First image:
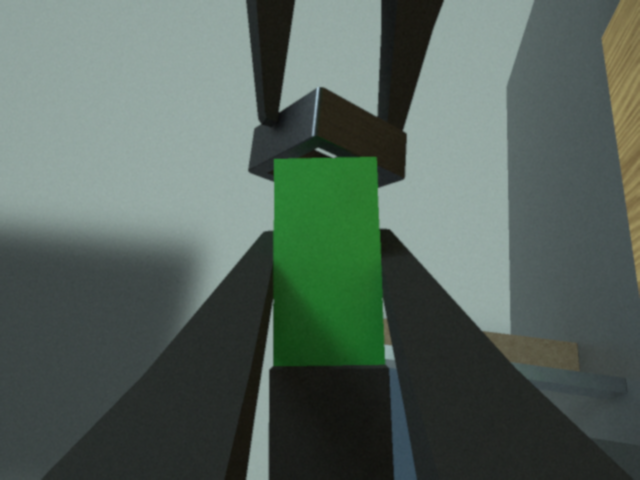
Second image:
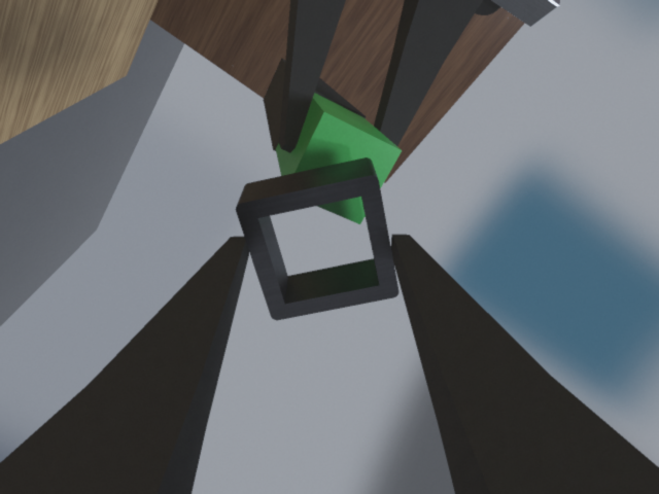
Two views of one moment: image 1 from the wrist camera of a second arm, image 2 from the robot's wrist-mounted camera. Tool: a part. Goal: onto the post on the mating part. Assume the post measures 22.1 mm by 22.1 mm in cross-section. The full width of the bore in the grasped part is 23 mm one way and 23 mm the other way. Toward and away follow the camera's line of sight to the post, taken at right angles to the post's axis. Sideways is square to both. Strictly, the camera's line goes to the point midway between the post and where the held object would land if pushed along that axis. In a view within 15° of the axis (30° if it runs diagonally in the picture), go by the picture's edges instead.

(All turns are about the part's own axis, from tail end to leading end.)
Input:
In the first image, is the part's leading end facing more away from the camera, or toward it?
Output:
toward
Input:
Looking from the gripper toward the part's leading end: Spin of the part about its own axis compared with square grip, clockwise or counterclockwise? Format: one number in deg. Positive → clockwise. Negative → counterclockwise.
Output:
-12
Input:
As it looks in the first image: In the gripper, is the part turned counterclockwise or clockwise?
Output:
clockwise
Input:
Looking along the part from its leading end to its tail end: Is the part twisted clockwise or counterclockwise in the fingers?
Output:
clockwise
